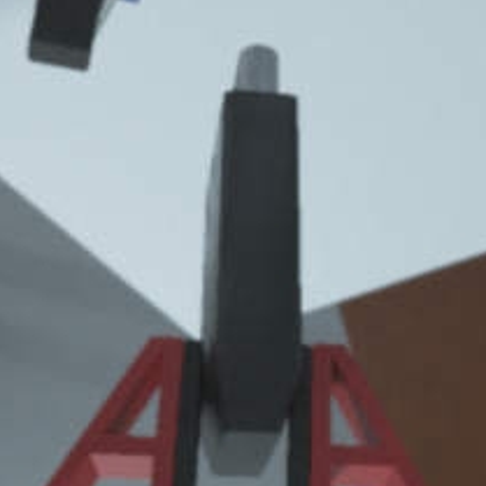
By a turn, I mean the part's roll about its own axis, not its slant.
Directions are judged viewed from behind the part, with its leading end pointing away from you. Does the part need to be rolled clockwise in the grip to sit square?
no
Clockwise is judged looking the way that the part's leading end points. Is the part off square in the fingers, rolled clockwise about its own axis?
yes
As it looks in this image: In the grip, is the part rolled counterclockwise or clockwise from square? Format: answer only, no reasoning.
clockwise
